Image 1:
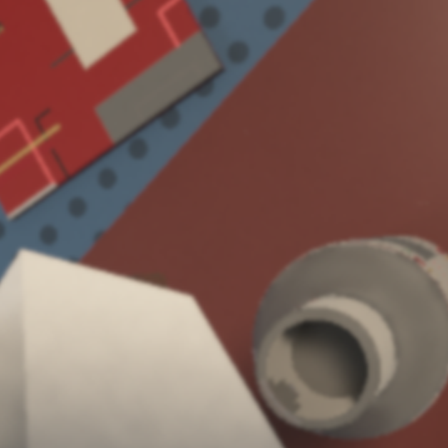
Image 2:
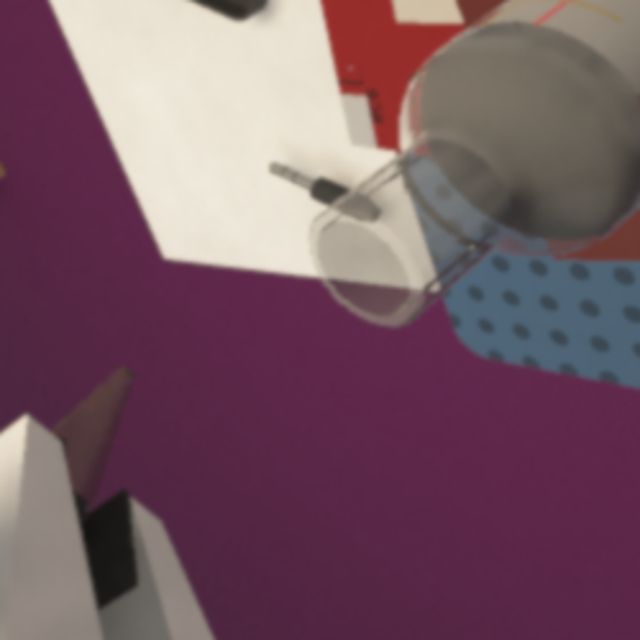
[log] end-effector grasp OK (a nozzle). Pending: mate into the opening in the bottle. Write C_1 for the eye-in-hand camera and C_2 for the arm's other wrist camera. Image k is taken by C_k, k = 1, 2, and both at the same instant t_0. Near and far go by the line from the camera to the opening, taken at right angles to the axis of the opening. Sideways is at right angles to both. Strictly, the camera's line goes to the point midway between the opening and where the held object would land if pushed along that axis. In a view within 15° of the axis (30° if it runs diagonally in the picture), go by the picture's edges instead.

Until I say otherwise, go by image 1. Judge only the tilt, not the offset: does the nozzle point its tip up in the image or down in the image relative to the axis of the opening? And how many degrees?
15° up
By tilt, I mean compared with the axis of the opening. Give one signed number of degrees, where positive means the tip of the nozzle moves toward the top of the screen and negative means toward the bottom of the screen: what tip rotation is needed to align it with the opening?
-15
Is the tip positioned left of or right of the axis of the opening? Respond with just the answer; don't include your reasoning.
left
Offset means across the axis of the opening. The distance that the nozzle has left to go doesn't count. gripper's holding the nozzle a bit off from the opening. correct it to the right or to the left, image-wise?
to the right
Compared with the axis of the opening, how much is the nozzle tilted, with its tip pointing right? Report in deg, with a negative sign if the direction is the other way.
+14
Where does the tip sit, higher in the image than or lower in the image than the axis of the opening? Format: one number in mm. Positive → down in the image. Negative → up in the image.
-12.7
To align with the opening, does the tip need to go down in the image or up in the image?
down
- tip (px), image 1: (159, 281)
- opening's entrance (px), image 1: (316, 370)
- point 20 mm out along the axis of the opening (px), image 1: (285, 395)
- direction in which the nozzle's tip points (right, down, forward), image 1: [0.56, -0.40, 0.72]
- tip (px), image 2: (127, 371)
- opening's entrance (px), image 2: (361, 269)
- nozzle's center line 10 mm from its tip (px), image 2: (85, 437)
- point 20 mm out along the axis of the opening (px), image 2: (247, 361)
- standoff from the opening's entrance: 25.2 mm
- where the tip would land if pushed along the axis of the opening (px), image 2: (262, 268)
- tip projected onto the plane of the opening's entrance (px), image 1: (221, 271)
